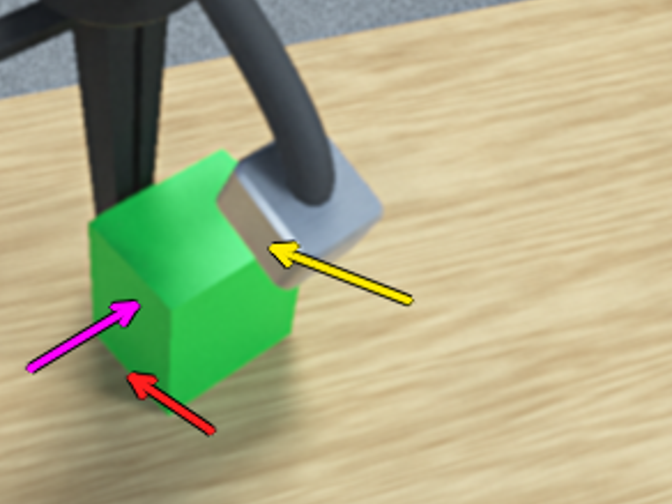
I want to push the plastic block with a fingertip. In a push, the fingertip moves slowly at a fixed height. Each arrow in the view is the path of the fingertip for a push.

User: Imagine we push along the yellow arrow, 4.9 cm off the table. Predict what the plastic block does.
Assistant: It slides, and turns counterclockwise by about 15° (seen from above).
